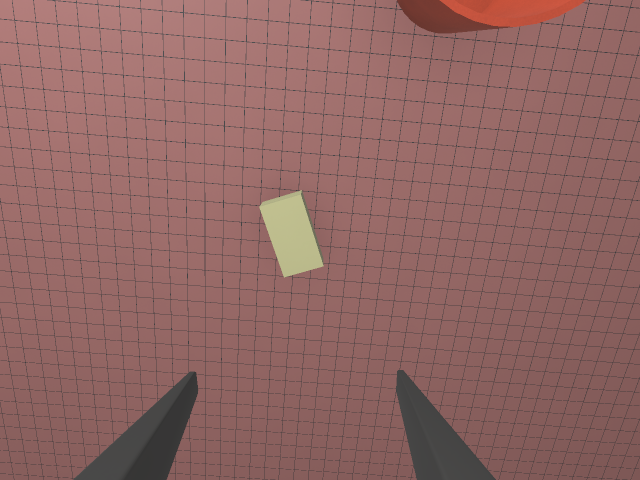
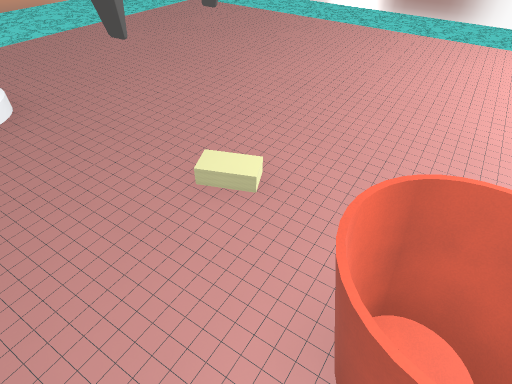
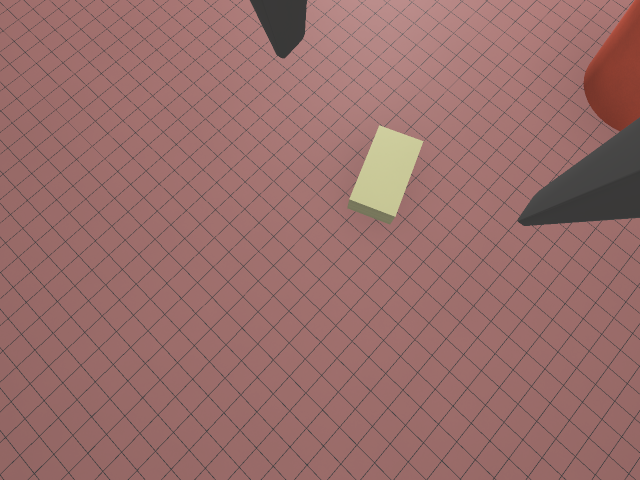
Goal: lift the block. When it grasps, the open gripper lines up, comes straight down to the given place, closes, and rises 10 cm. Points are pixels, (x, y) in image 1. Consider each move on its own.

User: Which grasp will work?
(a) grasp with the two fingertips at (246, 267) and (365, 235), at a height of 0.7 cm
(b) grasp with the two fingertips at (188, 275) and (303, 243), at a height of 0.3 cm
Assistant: (a)

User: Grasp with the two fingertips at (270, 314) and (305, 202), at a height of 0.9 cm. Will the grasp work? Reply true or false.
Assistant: false

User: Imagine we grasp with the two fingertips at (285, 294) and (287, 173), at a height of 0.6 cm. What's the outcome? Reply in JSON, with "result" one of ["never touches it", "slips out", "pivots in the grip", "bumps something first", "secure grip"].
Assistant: {"result": "secure grip"}

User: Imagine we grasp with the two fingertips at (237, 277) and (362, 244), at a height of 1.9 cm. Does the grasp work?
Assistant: No.

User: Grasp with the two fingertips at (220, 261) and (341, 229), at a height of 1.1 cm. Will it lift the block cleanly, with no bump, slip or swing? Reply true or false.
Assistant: true

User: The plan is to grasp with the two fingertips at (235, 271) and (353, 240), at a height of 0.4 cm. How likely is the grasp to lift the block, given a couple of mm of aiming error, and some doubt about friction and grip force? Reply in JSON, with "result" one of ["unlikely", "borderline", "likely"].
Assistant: {"result": "likely"}

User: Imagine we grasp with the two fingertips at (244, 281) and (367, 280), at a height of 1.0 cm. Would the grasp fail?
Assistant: Yes.

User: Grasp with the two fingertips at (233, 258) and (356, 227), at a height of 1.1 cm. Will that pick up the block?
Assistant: Yes

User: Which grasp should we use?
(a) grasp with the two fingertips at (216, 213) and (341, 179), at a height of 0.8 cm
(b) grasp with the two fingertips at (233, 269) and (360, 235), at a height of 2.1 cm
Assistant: (a)
